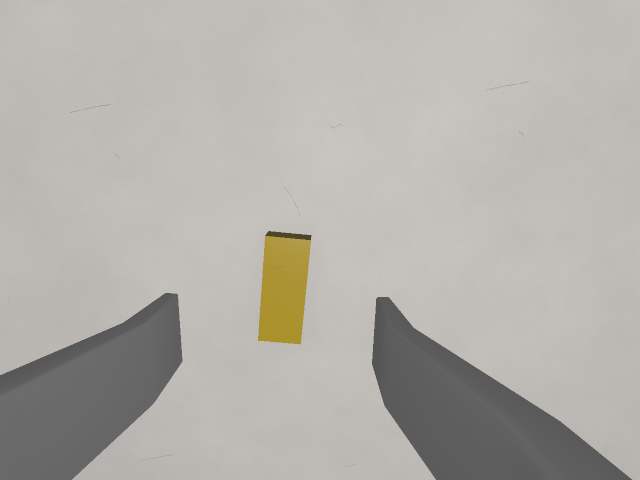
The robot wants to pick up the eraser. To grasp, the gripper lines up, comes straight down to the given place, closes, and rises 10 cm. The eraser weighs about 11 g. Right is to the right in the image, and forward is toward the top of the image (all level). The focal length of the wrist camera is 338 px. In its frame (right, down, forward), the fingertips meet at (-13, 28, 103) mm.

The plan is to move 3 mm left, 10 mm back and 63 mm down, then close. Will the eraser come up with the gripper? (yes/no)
yes
